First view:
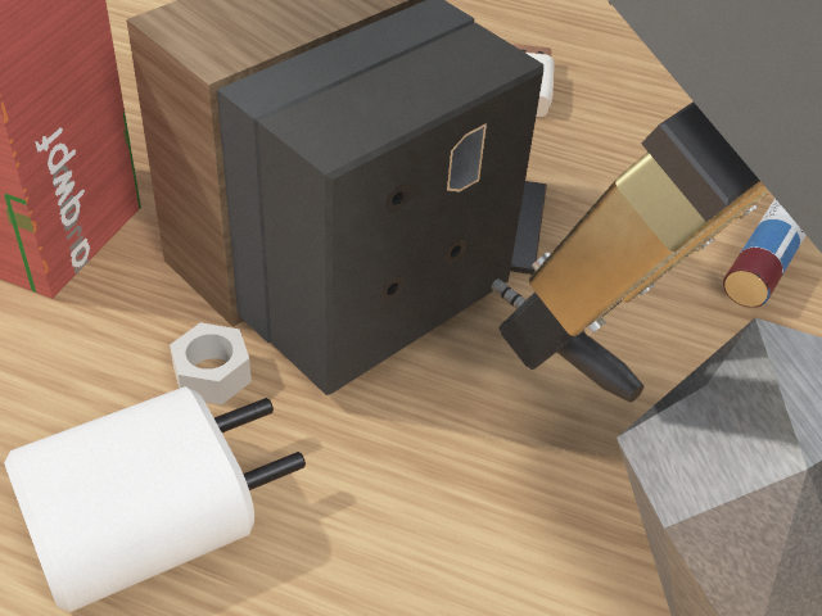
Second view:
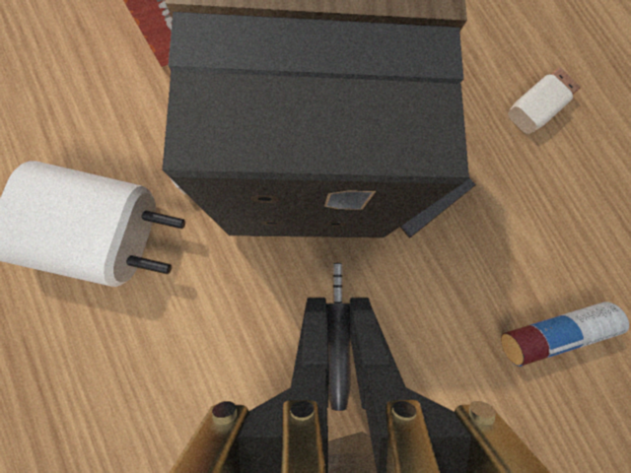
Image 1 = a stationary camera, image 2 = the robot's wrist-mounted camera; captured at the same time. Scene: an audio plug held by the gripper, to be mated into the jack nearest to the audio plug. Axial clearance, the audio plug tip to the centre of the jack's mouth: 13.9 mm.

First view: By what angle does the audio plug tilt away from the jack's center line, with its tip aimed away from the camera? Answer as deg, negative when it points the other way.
0
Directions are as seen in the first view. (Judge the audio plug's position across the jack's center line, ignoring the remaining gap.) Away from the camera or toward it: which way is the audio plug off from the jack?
away
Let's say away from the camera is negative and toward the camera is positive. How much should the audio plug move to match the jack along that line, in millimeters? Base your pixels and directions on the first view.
+2.2 mm
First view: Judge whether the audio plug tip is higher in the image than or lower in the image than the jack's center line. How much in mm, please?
0.4 mm lower
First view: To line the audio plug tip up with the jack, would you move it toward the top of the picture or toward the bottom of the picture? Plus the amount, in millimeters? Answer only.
0.4 mm up
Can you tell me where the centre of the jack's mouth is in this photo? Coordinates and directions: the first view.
(455,251)
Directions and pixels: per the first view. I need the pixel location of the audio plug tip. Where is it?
(494,283)
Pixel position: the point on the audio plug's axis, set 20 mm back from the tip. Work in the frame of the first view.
(550,326)
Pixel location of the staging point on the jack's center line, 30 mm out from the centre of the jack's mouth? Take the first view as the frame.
(537,314)
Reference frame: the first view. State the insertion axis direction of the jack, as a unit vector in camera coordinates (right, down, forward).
[-0.67, -0.56, 0.49]
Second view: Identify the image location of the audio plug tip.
(337,263)
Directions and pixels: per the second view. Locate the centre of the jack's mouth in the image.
(334,224)
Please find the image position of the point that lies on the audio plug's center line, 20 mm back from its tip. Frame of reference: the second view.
(338,320)
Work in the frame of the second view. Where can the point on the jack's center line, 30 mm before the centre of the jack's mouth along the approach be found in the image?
(335,309)
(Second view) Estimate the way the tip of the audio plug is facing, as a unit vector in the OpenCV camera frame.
[0.00, -0.98, 0.19]
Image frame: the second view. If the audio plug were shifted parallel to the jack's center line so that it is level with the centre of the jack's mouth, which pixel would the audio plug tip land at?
(337,225)
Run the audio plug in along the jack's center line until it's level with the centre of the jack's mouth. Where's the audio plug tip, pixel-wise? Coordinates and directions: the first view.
(457,255)
